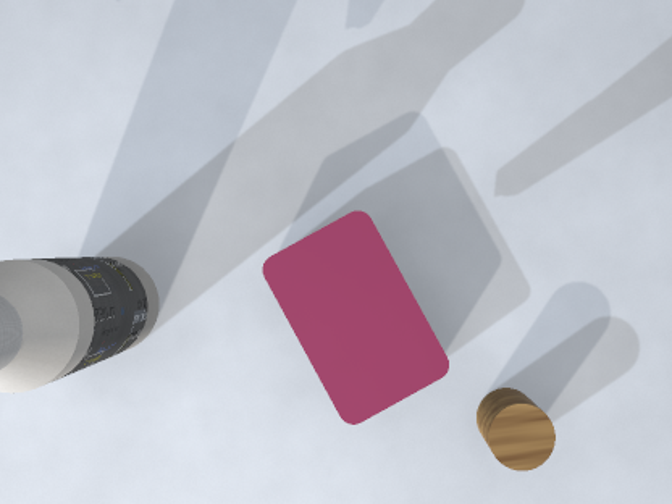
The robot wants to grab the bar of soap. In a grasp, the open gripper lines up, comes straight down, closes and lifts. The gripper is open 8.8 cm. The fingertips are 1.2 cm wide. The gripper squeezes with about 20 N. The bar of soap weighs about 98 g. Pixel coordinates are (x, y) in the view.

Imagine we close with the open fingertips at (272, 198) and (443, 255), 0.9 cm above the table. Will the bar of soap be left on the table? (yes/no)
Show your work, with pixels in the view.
Way in: clear.
The fingers overlap it by 1.6 cm from their tips.
They meet a corner or a slope.
That's too steep for friction to hold.
Answer: yes
